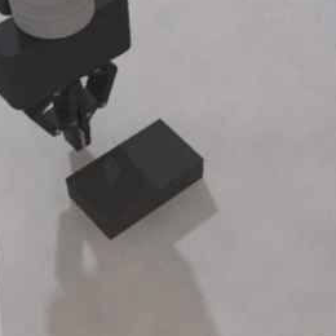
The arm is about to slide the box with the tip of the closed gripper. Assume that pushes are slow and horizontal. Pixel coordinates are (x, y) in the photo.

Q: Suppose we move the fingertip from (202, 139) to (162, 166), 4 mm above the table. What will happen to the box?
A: It slides along with almost no turn.
